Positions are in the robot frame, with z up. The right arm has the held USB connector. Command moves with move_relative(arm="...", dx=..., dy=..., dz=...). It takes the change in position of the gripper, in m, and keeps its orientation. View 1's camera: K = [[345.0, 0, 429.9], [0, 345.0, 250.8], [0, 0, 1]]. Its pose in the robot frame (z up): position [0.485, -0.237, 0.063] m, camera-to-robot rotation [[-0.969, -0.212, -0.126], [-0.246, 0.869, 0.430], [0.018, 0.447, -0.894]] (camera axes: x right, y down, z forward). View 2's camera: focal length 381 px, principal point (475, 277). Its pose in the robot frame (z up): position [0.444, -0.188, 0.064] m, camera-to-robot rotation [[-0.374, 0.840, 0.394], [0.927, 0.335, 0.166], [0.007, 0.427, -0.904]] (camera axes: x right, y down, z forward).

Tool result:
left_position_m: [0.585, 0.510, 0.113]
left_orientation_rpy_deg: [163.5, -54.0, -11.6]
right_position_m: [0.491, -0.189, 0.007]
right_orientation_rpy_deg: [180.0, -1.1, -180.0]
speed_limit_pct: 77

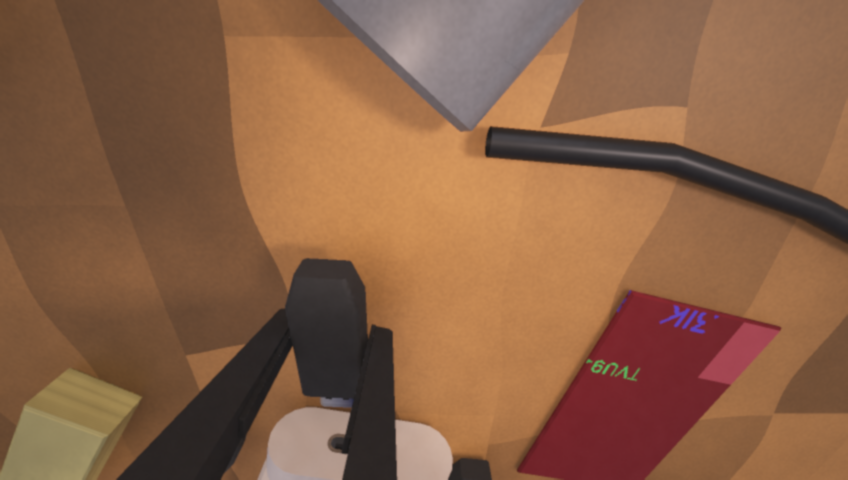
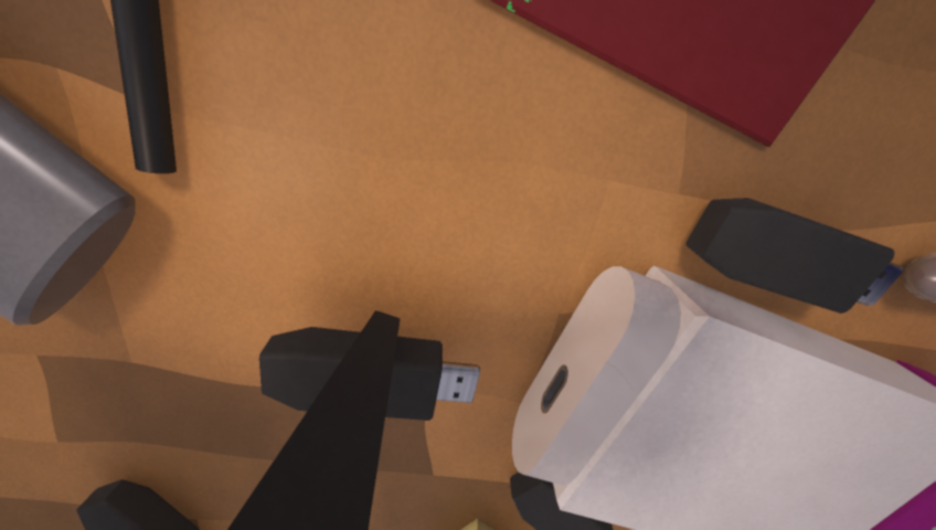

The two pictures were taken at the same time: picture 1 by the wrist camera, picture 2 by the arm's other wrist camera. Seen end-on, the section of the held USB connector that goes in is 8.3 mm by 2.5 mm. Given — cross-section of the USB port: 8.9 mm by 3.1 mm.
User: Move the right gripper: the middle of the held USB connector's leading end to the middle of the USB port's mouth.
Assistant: move_relative(arm="right", dx=-0.004, dy=0.014, dz=0.000)
